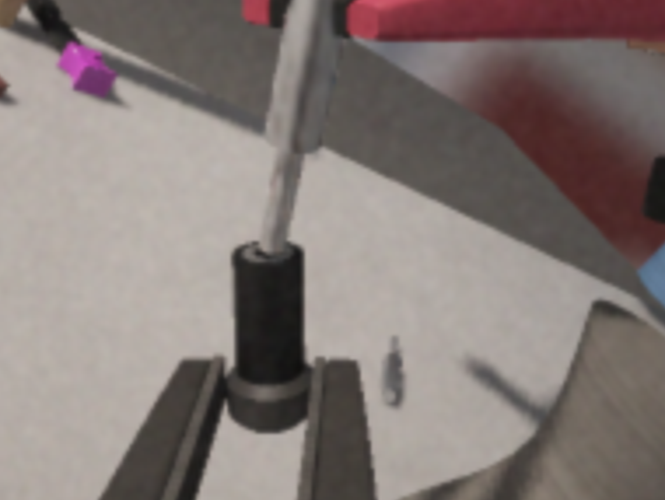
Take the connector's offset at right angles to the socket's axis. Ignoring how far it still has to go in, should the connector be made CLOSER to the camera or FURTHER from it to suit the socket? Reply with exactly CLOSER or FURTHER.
FURTHER

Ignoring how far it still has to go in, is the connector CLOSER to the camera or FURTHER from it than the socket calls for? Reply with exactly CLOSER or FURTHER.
CLOSER

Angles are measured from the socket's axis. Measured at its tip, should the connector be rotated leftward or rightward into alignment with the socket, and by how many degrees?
Rightward, 10°

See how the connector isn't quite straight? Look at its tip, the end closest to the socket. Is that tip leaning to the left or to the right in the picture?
Left

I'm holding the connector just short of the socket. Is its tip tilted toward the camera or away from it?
Away from the camera.

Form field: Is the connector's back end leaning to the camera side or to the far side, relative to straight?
The back end leans 14° to the camera side.

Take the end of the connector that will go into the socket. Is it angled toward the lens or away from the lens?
Away from the lens
